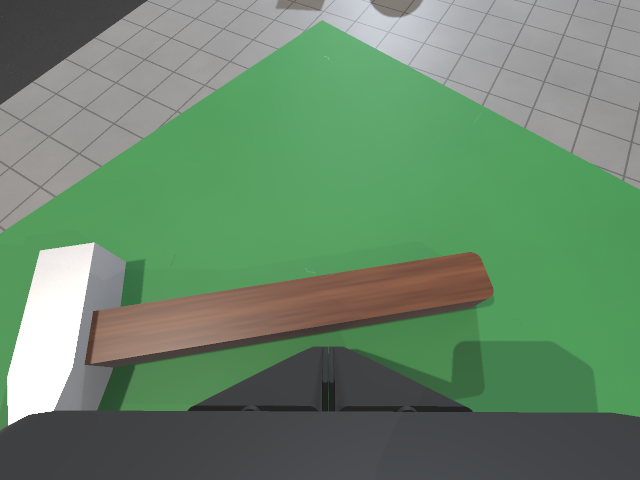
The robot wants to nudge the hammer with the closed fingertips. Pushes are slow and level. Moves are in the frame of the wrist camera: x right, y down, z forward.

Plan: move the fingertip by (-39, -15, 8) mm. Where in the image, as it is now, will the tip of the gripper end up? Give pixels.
(236, 318)

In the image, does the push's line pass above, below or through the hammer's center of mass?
Above it

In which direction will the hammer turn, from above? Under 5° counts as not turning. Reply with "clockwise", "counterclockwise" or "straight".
counterclockwise

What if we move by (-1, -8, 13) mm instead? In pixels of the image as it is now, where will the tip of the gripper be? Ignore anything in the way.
(326, 329)

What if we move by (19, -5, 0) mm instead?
(375, 348)

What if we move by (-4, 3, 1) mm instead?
(317, 367)

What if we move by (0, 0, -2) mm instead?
(328, 362)

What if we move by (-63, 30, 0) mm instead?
(169, 435)
